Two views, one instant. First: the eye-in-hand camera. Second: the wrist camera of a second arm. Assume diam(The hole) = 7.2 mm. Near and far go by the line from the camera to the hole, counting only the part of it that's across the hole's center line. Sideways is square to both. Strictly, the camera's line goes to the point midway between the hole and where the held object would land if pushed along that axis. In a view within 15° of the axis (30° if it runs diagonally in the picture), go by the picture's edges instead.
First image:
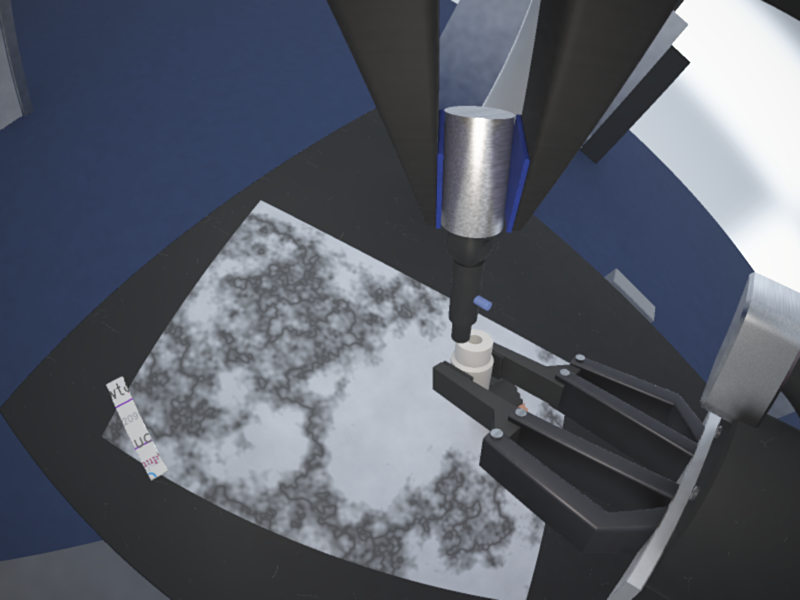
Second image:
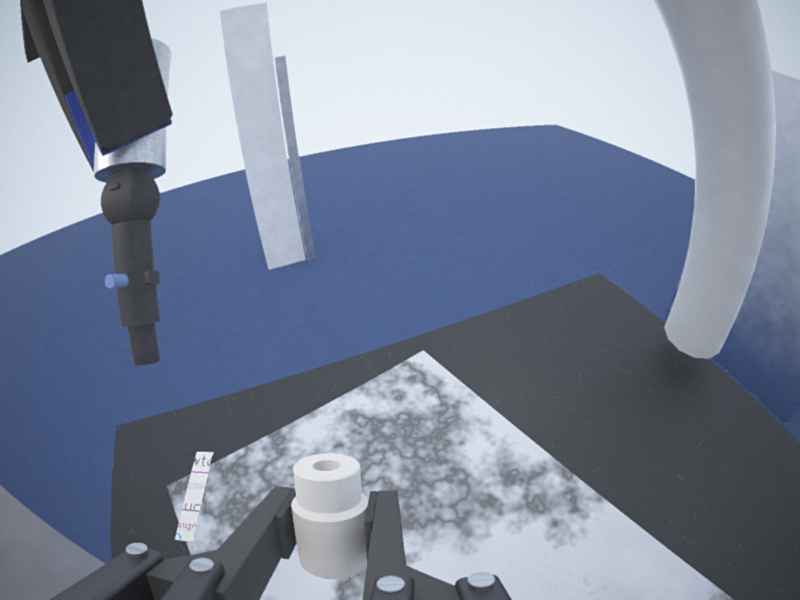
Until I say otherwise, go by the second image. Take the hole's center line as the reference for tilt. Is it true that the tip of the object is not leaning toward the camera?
Yes
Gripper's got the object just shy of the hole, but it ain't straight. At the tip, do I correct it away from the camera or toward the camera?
Toward
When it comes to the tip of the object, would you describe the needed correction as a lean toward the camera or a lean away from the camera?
Toward
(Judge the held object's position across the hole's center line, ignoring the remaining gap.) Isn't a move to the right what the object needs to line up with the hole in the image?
Yes
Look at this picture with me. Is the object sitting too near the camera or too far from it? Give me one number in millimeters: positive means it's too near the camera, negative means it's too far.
+4.1 mm
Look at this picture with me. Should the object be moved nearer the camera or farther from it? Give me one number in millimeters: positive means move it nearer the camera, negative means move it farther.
-4.1 mm
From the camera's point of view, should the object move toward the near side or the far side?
Toward the far side.
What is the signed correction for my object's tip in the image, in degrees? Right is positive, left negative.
-6°
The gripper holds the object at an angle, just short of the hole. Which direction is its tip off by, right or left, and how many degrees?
Right, 6 degrees
